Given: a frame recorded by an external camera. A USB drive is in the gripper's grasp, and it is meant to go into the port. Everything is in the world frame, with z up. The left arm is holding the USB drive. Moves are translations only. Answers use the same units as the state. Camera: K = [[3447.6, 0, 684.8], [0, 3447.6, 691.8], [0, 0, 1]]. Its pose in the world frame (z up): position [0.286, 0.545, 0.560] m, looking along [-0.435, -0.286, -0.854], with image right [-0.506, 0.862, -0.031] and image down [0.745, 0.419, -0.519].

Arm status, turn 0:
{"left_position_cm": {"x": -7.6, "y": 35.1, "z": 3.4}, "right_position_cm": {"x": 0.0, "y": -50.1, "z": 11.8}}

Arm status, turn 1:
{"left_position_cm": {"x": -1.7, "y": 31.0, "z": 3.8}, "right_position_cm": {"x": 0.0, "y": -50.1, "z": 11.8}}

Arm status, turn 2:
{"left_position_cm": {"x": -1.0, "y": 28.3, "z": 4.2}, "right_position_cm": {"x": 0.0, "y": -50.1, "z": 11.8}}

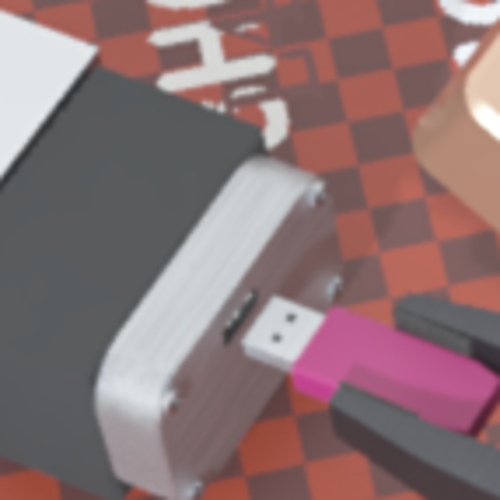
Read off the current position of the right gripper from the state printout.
{"x": 0.0, "y": -50.1, "z": 11.8}
